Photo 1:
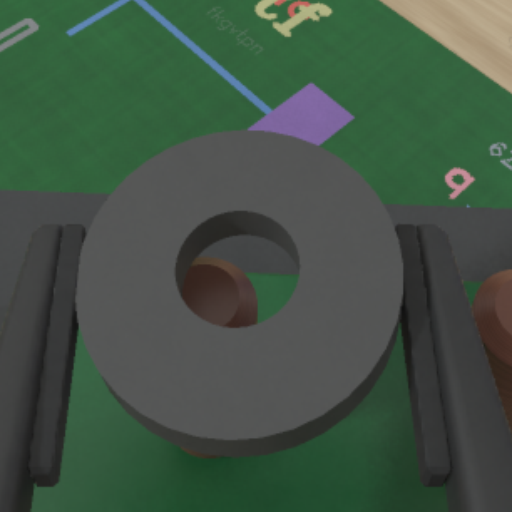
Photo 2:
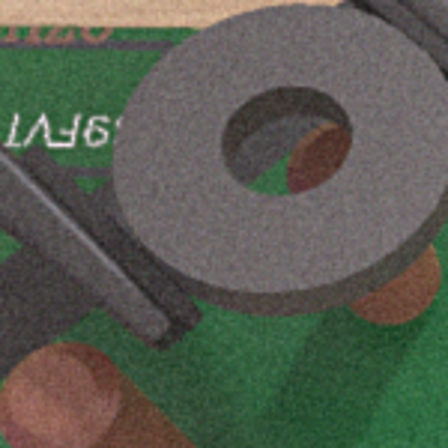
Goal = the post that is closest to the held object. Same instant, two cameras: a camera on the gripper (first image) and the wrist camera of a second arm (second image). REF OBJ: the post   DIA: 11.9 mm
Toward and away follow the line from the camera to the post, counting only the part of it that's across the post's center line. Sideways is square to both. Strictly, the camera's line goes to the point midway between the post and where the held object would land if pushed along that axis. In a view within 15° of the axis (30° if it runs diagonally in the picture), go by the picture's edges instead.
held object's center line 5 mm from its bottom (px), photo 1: (237,267)
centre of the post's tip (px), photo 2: (340,160)
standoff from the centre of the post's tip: 3 mm
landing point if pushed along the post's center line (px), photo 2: (303,182)
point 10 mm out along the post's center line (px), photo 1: (200,250)
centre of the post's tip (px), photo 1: (203,297)
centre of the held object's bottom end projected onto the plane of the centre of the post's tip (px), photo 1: (242,304)
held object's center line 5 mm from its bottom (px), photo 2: (287,141)

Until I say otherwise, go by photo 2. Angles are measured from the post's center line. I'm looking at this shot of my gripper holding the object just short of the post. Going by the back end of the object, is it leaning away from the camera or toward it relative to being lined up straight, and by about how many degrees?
Away from the camera, 4°

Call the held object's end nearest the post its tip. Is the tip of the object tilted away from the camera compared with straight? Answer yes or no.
no

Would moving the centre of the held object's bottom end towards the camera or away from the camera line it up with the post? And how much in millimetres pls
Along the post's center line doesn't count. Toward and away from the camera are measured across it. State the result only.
away, 1 mm
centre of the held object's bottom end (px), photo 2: (296,168)
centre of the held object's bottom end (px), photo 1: (242,289)

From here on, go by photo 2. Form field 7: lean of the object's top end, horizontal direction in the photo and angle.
Right, 4°

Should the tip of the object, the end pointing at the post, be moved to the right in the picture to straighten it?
Yes

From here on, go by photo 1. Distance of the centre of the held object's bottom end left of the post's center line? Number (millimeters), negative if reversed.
-4

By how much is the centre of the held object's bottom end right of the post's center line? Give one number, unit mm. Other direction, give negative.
4
